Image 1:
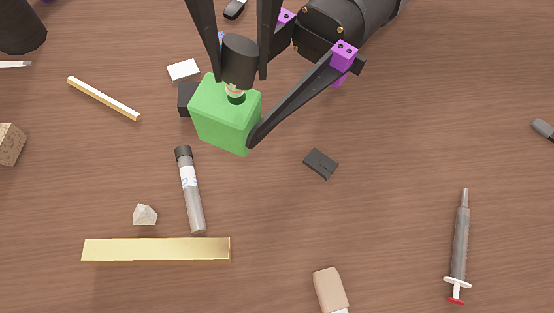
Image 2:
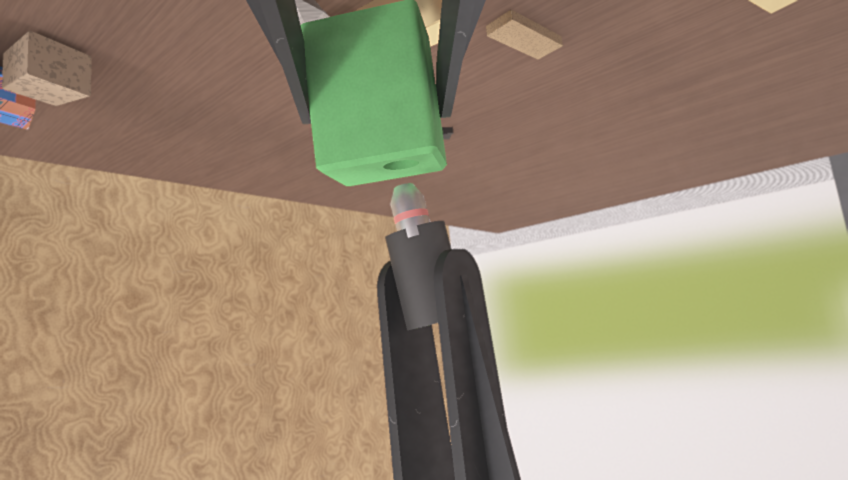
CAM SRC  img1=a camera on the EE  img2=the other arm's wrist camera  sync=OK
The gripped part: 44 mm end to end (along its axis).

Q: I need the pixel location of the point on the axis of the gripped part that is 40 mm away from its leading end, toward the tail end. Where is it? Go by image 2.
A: [434, 309]

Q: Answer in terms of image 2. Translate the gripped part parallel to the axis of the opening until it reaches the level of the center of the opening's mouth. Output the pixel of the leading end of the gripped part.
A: [401, 166]

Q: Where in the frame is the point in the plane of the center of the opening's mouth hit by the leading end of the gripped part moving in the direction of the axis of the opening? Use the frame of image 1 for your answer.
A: [234, 99]

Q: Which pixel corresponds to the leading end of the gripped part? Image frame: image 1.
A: [234, 93]

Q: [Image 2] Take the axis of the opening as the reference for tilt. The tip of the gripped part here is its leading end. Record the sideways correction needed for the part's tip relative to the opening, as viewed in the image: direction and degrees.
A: Right, 6°

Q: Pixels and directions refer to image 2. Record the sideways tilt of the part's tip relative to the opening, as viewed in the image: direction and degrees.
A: Left, 6°

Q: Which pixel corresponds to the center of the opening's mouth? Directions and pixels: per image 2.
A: [401, 165]

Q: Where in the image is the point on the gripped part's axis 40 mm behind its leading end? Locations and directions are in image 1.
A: [241, 50]

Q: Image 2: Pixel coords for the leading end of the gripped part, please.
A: [403, 186]

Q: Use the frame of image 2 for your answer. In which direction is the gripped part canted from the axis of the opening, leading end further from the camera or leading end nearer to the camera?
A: further

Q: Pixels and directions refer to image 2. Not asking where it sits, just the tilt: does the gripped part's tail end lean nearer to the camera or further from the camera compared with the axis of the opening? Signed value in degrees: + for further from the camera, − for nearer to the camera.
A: -5

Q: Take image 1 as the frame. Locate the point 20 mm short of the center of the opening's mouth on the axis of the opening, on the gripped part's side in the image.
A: [234, 78]

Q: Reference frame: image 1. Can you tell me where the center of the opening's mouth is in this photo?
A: [236, 96]

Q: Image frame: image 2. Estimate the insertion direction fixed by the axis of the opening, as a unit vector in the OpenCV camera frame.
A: [-0.13, -0.99, 0.09]

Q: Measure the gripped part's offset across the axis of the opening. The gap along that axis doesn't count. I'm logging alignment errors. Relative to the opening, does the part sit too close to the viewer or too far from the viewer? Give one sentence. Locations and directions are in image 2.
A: It sits too far from the viewer.

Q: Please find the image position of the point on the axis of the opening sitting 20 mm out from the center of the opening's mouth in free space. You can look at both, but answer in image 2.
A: [409, 227]
